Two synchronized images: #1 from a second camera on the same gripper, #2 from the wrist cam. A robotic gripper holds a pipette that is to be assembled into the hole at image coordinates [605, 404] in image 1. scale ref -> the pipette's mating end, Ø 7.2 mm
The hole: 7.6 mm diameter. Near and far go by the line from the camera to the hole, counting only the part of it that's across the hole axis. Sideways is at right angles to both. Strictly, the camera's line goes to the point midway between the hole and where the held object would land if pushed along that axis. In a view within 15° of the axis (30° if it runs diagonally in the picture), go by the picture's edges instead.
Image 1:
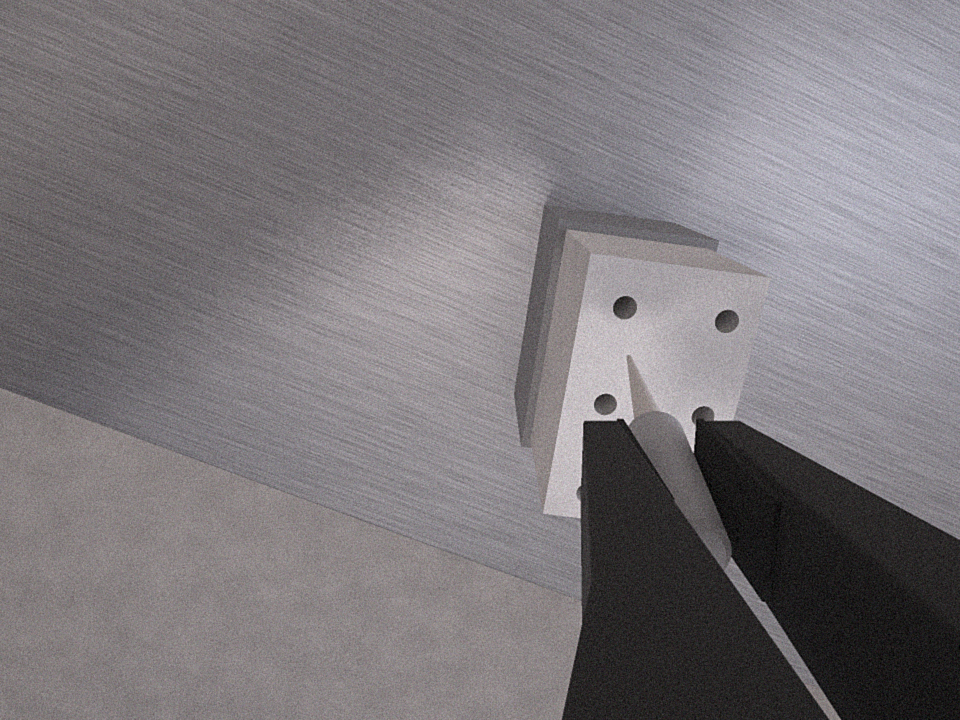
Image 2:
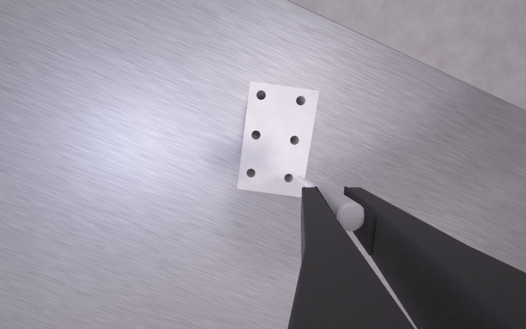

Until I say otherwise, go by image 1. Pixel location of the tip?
(628, 357)
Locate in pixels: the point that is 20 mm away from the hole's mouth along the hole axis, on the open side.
(617, 428)
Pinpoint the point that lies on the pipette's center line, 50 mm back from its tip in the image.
(653, 435)
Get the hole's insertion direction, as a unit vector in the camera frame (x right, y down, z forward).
[0.00, -0.30, 0.95]
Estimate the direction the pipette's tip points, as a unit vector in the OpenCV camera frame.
[0.10, -0.33, 0.94]
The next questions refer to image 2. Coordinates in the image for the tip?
(297, 176)
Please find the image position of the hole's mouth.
(294, 140)
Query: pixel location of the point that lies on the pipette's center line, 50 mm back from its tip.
(318, 192)
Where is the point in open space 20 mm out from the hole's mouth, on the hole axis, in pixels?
(297, 142)
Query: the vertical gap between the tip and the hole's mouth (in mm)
28 mm
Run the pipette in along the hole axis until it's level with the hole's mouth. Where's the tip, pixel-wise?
(293, 169)
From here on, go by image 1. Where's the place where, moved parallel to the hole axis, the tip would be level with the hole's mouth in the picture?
(610, 330)
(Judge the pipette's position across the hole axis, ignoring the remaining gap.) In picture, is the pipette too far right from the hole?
Yes
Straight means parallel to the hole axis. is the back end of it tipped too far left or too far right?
left
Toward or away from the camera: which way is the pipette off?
Toward the camera
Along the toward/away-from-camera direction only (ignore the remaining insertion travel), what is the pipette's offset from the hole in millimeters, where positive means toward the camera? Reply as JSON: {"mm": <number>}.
{"mm": 21}
